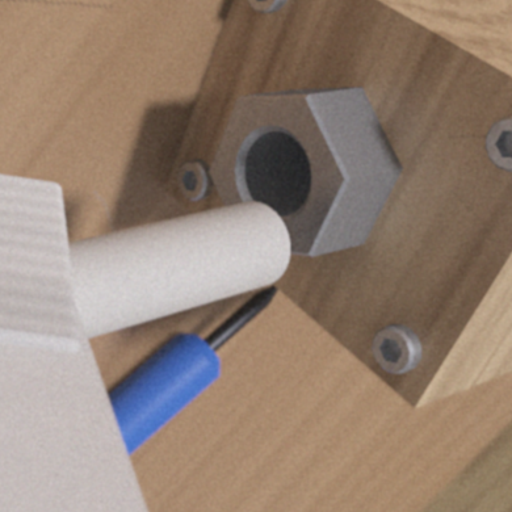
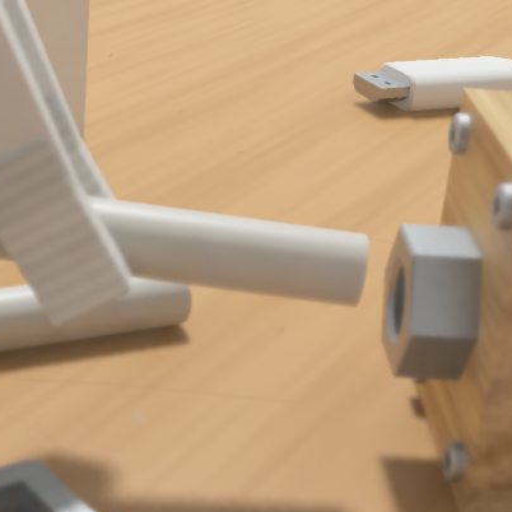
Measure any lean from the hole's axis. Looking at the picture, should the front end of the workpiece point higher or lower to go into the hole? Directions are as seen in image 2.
higher

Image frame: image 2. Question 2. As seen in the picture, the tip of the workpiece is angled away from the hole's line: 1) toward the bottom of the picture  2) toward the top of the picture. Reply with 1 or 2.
1

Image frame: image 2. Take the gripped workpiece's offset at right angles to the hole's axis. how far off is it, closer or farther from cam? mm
closer, 6.9 mm

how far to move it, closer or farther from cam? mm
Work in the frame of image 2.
farther, 6.9 mm

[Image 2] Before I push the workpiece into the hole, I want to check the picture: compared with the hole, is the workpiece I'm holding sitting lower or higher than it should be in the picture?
higher

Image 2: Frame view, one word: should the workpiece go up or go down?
down
